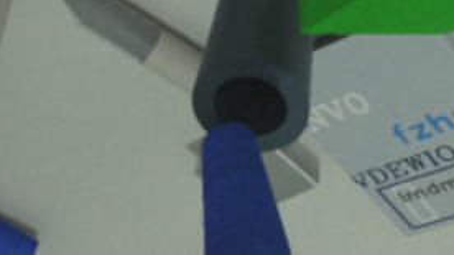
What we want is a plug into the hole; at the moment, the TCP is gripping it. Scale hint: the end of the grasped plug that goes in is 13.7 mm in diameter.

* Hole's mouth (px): [249, 106]
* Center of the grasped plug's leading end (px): [228, 144]
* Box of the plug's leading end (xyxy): [201, 122, 255, 165]
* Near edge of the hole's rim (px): [255, 77]
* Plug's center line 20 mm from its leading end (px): [245, 245]
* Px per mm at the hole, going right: 5.3
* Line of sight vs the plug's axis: 47 degrees
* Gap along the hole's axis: 3 mm

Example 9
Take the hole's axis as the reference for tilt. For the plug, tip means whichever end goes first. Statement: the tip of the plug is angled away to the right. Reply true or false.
false

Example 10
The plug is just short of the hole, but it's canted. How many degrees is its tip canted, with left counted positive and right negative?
+17°

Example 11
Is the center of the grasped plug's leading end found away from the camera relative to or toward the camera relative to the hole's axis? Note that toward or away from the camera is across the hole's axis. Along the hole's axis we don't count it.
Away

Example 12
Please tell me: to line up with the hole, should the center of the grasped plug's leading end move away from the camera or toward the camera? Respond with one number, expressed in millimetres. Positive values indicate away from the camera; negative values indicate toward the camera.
-7

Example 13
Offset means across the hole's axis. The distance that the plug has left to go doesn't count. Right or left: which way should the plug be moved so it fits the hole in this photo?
right

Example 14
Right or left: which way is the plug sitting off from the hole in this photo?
left

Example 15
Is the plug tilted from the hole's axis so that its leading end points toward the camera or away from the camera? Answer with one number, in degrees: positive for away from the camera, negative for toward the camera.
3
